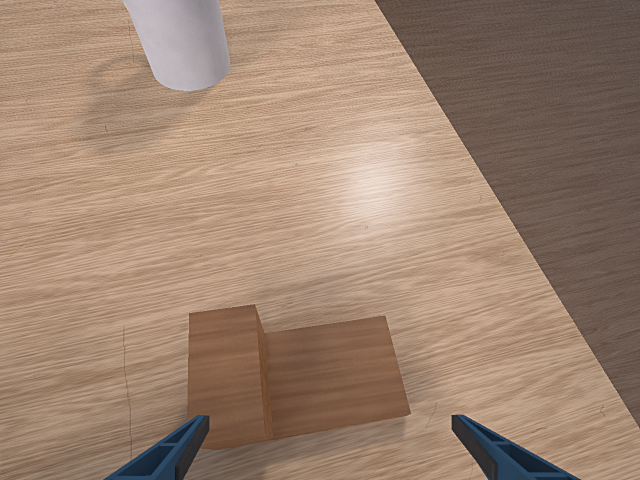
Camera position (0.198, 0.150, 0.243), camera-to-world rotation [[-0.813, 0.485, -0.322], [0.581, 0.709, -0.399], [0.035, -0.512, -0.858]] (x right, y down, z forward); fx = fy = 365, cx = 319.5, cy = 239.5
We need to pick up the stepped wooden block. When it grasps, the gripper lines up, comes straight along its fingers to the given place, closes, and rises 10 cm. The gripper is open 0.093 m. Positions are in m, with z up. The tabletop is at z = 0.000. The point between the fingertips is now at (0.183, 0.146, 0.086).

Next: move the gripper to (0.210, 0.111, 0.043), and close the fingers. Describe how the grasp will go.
It's held firmly, and lifts cleanly.

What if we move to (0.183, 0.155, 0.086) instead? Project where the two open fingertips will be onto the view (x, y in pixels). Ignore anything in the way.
(221, 444) and (466, 442)

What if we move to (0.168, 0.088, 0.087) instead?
(180, 284) and (382, 286)
